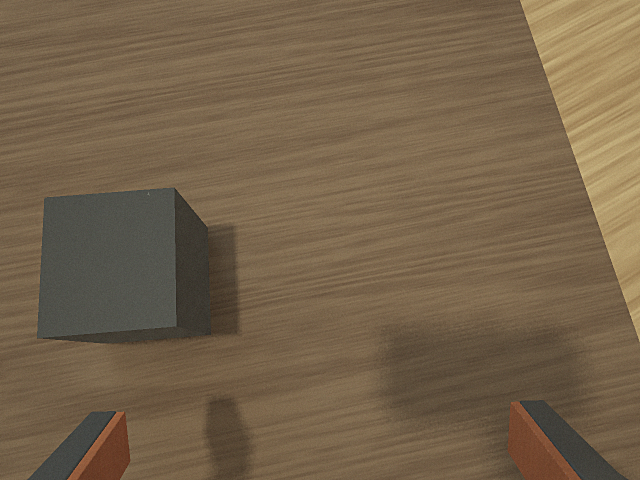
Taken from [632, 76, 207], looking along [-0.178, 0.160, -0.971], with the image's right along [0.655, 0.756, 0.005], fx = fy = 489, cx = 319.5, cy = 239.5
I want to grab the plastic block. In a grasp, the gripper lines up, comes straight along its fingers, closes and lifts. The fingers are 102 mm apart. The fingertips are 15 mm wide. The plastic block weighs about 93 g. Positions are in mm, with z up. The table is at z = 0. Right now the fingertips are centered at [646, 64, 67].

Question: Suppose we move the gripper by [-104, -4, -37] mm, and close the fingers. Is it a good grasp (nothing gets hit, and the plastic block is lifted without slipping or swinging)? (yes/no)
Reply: yes
